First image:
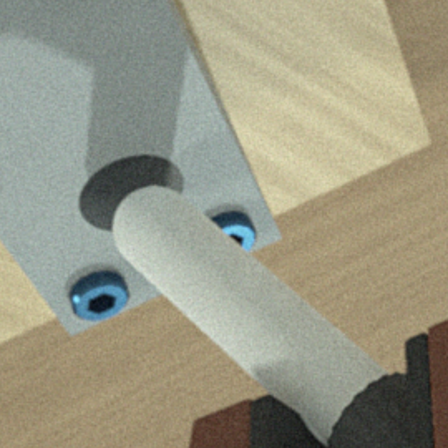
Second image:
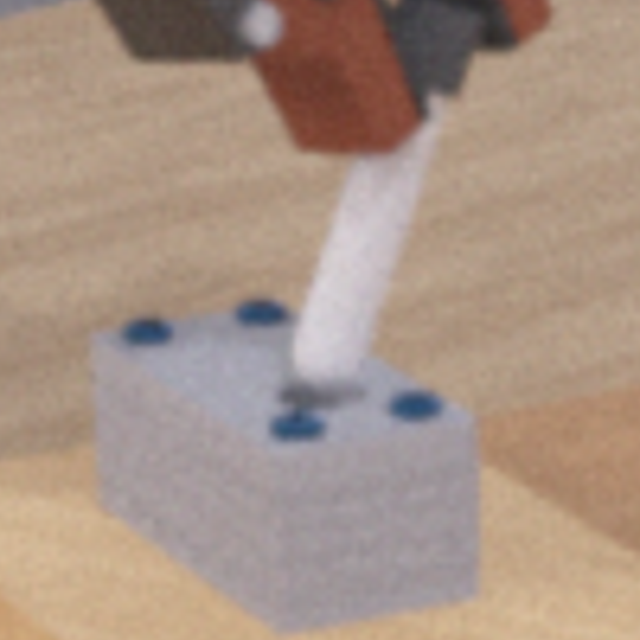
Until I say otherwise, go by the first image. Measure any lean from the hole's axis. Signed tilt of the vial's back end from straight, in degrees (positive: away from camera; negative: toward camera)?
-2°
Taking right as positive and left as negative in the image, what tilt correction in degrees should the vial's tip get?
21°
